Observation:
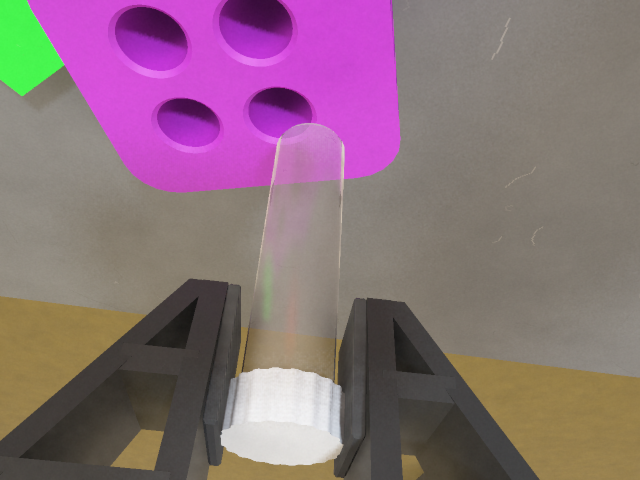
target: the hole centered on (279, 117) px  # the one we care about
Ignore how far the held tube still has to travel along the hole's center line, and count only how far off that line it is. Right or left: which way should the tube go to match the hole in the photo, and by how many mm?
Left, 6 mm

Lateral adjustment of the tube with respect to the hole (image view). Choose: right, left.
Left

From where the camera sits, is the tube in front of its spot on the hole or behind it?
in front
